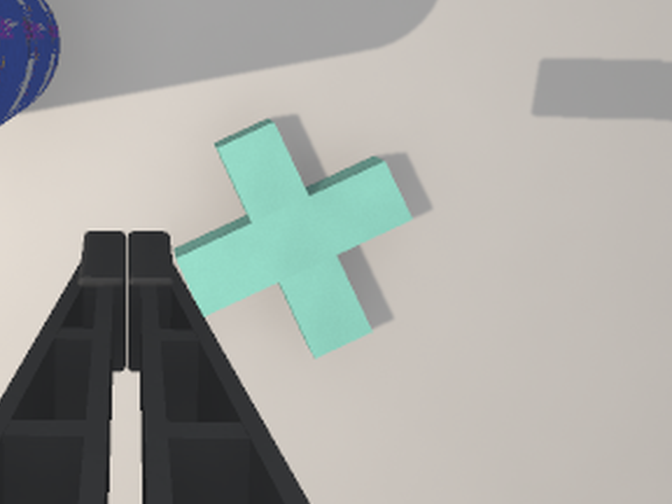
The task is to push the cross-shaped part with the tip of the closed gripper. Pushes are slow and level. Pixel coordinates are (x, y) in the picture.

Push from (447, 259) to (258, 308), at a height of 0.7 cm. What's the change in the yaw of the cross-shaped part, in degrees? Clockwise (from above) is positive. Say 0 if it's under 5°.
47

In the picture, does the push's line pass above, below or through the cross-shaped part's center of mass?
Below it

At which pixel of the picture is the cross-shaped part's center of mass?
(290, 234)

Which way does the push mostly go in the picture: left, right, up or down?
left
